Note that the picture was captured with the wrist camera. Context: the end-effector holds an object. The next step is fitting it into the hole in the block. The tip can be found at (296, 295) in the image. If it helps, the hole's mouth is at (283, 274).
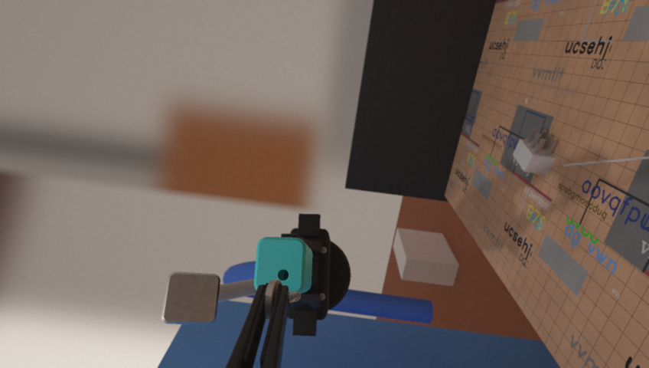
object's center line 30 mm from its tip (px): (273, 300)
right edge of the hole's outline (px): (288, 274)
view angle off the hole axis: 9°
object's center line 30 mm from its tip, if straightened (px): (285, 299)
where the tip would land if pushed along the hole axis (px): (297, 295)

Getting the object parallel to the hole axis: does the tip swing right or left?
left

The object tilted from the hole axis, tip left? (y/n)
no

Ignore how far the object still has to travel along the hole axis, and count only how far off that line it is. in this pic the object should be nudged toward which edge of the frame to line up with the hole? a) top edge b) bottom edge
a

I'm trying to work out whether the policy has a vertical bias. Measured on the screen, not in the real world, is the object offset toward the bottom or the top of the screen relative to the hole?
Bottom

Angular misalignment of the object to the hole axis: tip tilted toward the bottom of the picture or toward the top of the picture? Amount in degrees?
up, 1°
